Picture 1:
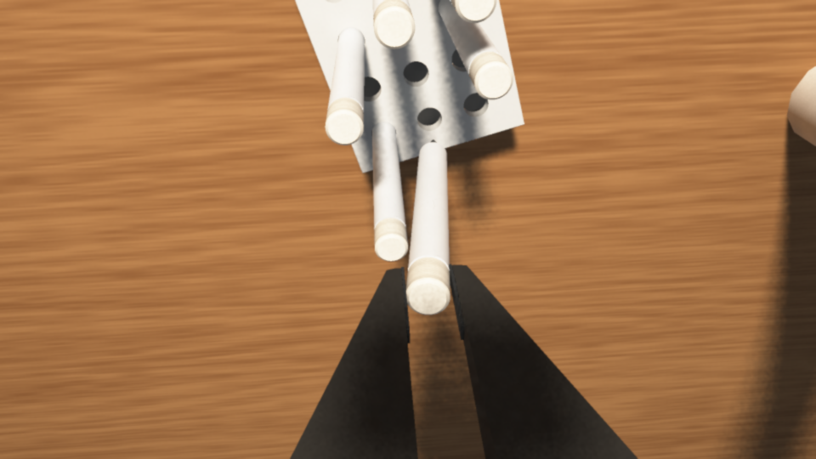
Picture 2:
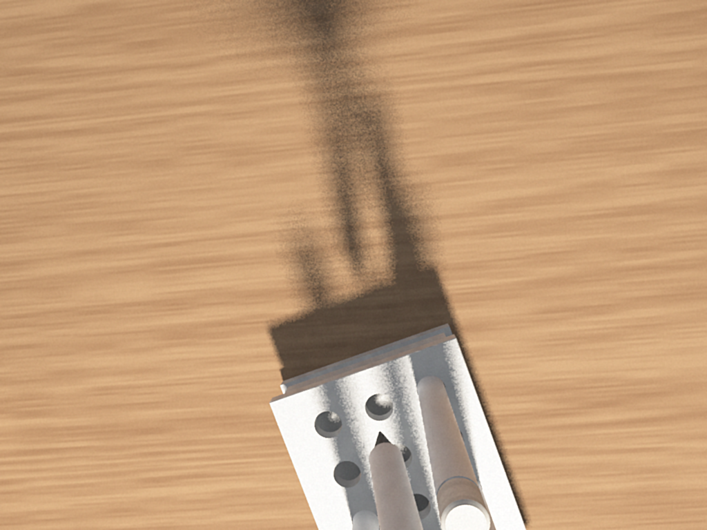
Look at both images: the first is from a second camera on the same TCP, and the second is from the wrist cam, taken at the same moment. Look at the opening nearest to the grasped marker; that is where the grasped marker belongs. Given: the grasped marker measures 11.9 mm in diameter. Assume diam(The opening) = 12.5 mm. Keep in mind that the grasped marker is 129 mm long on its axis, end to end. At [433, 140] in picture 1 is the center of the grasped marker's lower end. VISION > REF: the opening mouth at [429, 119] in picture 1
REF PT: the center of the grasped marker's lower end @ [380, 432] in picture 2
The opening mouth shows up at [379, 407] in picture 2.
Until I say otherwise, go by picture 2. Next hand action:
Swing the grasped marker's tail end 7 degrees to the left and 4 degrees nearer to the camera, pivoting on its leading end. Move the grasped marker 0.8 mm to the left. Then slide it straight in.
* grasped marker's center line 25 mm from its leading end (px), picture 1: [432, 160]
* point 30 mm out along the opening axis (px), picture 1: [435, 143]
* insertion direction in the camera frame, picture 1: [-0.06, -0.54, 0.84]
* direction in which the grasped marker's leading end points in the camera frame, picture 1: [0.05, -0.46, 0.89]
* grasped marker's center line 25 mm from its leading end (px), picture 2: [387, 466]
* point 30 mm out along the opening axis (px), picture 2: [377, 434]
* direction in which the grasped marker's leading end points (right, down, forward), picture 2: [-0.05, -0.17, 0.98]
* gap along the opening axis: 27.1 mm
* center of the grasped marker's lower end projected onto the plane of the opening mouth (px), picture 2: [380, 407]
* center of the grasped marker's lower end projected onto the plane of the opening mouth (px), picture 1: [428, 118]
